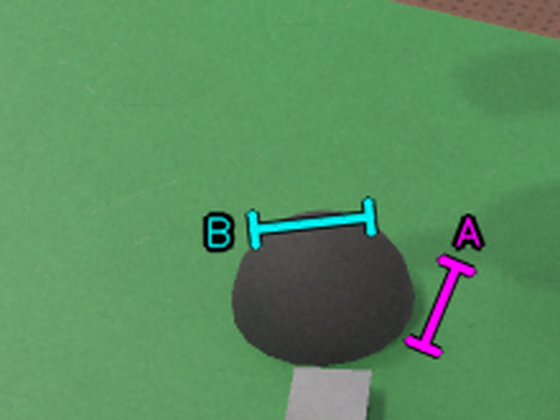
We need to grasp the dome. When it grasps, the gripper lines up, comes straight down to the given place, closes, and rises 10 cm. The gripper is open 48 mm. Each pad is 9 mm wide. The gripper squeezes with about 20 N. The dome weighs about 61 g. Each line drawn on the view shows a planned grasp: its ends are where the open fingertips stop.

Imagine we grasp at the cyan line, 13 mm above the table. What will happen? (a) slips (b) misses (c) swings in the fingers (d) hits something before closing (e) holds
a
